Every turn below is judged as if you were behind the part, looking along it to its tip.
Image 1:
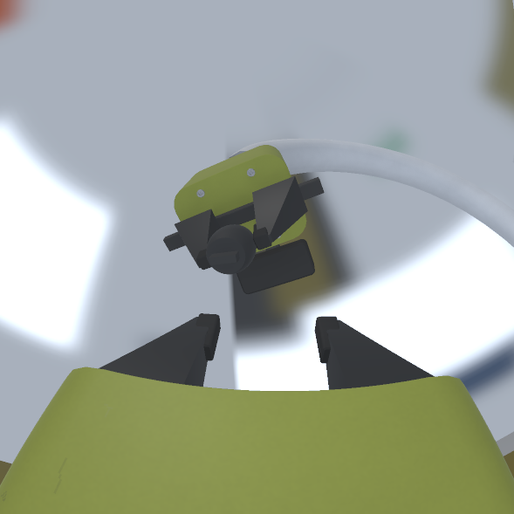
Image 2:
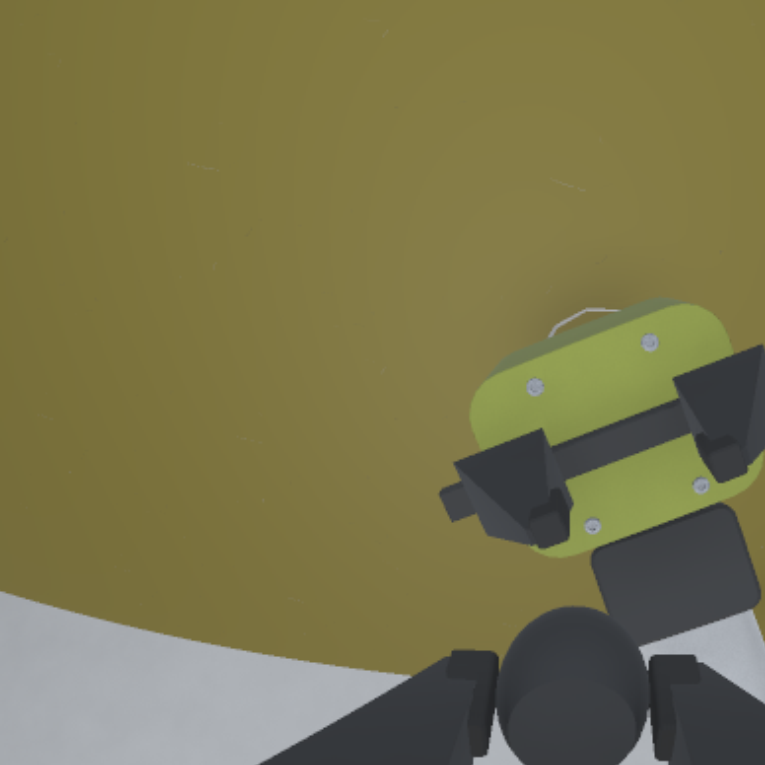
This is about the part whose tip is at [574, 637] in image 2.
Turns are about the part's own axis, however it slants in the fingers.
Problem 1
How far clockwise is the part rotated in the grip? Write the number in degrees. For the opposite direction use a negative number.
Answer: -12.4
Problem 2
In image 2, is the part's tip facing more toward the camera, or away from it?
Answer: away
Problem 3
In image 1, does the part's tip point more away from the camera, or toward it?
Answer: toward
